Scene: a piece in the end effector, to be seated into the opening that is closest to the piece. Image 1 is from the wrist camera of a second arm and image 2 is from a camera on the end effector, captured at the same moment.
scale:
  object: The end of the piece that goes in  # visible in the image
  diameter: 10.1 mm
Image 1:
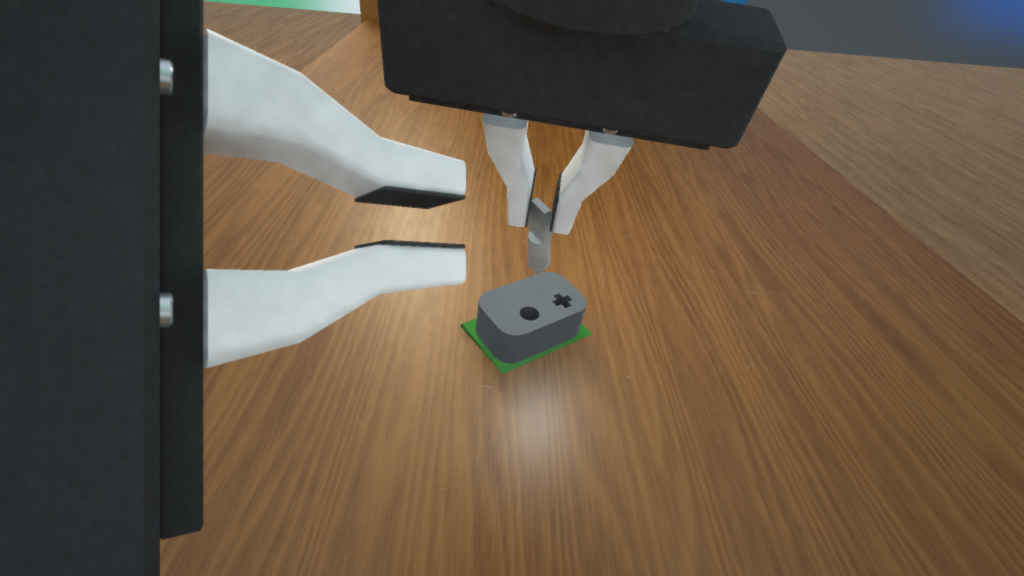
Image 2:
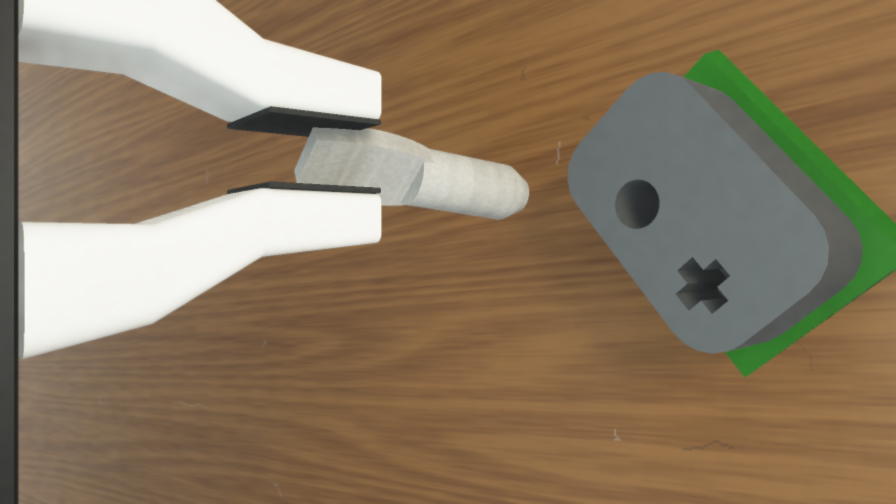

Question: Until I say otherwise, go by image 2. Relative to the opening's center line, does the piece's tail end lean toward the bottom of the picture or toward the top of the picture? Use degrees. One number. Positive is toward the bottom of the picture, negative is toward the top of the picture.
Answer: -5

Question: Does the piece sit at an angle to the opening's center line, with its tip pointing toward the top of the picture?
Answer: no
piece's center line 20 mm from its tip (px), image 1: [539, 240]
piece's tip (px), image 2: [518, 195]
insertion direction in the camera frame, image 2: [0.70, 0.00, 0.71]
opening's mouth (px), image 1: [529, 313]
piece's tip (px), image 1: [538, 267]

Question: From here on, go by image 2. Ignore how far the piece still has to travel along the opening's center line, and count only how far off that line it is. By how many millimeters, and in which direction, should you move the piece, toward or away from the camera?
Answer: 4.9 mm toward the camera
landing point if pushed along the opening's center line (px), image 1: [527, 319]
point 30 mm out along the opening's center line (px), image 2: [554, 197]
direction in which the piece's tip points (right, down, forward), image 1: [0.02, 0.58, 0.81]
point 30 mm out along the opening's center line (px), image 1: [538, 269]

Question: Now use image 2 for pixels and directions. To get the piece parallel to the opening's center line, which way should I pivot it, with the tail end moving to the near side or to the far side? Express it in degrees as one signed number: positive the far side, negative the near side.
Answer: -15

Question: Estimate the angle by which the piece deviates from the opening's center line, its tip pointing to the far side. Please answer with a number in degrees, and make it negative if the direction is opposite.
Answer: -15
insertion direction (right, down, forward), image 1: [-0.13, 0.75, 0.65]
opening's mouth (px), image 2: [636, 204]
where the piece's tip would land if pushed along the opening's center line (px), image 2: [616, 203]
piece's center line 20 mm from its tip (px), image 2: [425, 178]
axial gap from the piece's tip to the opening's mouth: 34.5 mm

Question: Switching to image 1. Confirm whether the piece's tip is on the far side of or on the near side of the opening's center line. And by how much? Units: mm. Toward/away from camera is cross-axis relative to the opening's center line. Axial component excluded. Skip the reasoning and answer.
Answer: near side, 4.9 mm

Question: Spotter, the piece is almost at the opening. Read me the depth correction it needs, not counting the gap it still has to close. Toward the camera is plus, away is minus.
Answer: -4.9 mm
